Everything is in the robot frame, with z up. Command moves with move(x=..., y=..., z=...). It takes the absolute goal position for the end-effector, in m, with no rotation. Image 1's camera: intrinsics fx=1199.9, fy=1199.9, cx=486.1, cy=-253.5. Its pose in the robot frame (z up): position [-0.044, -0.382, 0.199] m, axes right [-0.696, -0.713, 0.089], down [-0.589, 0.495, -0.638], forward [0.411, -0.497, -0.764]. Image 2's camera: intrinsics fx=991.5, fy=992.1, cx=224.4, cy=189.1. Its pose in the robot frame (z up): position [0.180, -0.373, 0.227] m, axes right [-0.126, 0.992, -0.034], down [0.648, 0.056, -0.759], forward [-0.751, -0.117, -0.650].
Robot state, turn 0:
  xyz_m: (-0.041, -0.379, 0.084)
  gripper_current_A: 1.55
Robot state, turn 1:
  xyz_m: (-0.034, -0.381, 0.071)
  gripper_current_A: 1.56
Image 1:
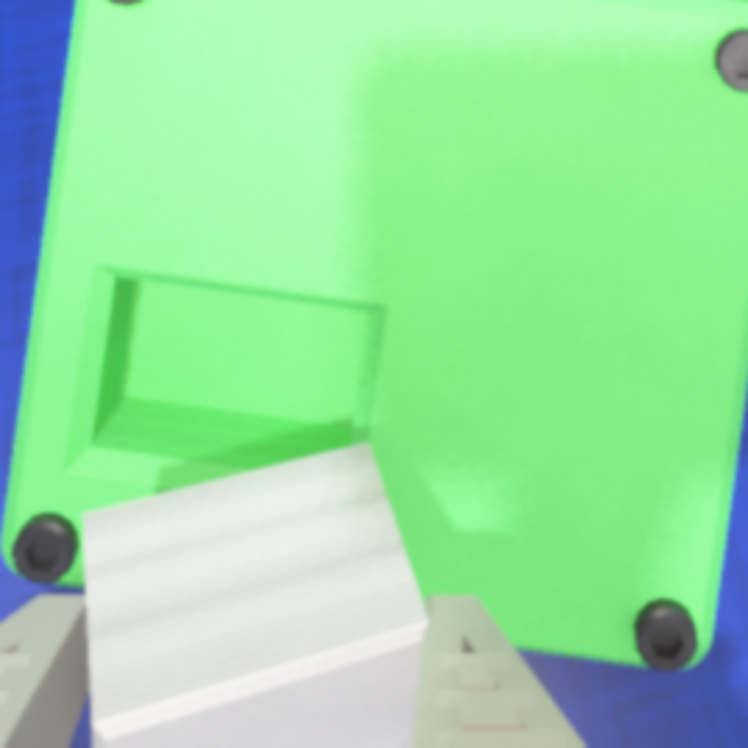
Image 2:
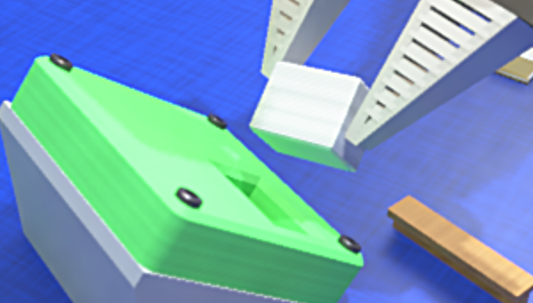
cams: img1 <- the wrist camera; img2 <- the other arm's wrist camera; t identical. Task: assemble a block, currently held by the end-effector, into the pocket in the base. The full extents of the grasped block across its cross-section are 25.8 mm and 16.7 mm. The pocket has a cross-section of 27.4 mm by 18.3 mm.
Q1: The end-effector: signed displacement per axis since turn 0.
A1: (0.007, -0.002, -0.013)
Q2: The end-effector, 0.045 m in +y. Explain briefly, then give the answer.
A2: Now at (-0.034, -0.381, 0.071)
Move by (0.000, 0.045, 0.000)
x: -0.034 + 0.000 = -0.034
y: -0.381 + 0.045 = -0.336
z: 0.071 + 0.000 = 0.071
=> move(x=-0.034, y=-0.336, z=0.071)
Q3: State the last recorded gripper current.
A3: 1.56 A
